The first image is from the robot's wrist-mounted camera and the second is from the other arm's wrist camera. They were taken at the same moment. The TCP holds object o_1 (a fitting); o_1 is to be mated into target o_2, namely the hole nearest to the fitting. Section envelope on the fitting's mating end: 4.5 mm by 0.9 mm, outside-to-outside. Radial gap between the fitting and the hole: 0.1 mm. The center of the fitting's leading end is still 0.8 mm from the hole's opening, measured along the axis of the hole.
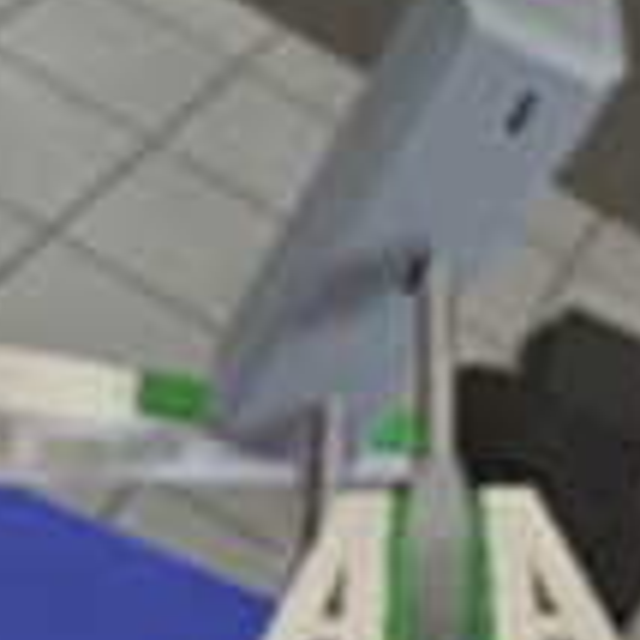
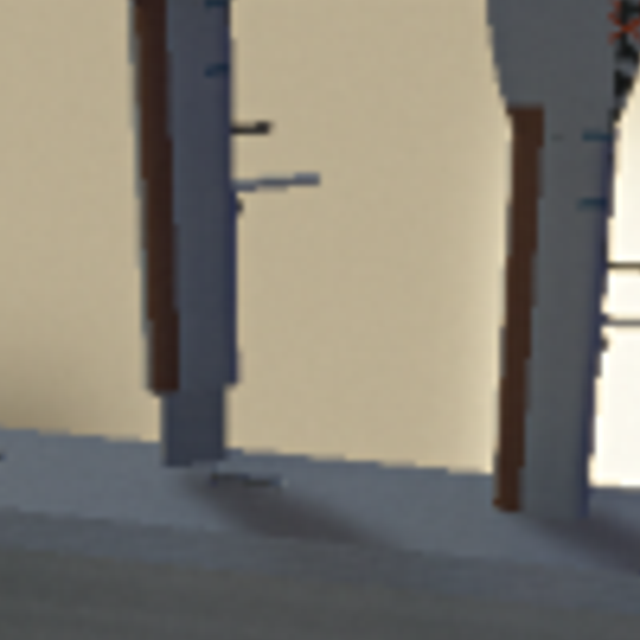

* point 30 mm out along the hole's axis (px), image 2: (237, 40)
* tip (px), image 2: (194, 462)
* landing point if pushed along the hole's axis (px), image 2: (195, 472)
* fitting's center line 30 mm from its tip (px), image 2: (179, 23)
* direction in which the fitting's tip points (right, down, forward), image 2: [0.01, 0.86, 0.50]
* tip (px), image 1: (436, 257)
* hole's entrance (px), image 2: (245, 479)
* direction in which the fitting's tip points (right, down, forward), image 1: [0.00, -0.70, 0.71]
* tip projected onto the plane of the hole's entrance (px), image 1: (436, 252)

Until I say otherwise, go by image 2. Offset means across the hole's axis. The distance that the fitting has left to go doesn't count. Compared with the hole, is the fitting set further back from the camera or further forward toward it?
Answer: Further back

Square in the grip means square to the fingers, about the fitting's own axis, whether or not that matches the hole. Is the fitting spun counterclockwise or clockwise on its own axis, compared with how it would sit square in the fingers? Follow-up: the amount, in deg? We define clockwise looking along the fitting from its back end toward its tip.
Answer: Can't tell exactly from this view: probably between 19° clockwise and 11° counterclockwise. I'd look again from closer, or from another side.
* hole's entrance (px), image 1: (413, 279)
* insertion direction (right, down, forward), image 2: [0.01, 0.86, 0.50]

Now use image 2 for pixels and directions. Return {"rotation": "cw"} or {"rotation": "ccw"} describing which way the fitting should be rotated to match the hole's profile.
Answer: {"rotation": "cw"}
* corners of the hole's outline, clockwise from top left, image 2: (214, 473), (281, 479), (277, 486), (210, 480)

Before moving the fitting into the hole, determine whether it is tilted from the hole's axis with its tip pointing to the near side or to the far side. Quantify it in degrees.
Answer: 0°
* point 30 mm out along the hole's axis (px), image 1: (412, 493)

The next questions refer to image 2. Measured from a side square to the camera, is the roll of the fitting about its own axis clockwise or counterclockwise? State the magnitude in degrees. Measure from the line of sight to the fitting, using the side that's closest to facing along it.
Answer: Unclear from this view: somewhere between 1° counterclockwise and 47° counterclockwise. I'd look again from closer, or from another side.

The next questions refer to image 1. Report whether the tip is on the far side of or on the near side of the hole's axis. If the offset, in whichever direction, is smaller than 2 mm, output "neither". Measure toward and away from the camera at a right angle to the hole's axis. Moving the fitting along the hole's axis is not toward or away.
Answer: near side

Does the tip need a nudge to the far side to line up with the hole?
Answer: yes

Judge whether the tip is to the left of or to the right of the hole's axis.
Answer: right

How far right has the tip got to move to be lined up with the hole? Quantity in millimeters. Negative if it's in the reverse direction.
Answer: -2.1
